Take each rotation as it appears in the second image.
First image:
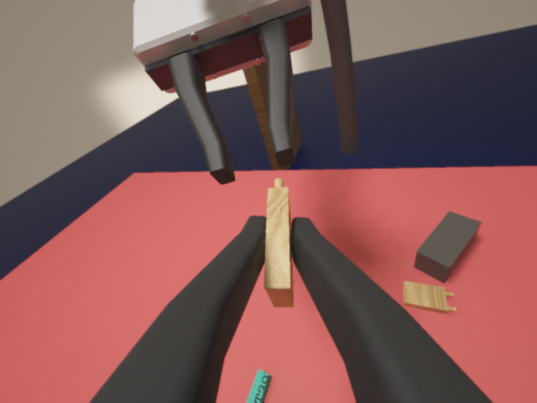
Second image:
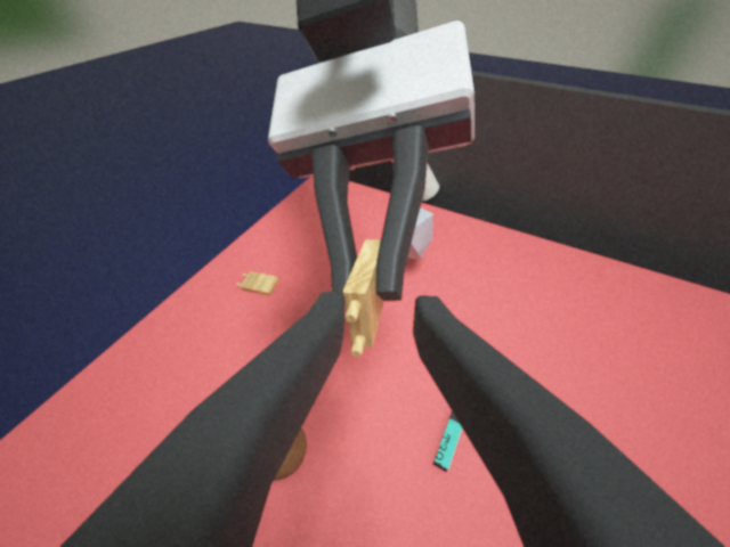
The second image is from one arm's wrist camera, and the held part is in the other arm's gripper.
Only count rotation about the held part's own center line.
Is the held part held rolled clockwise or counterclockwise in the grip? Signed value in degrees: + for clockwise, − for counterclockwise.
8

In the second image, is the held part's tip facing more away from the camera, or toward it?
toward
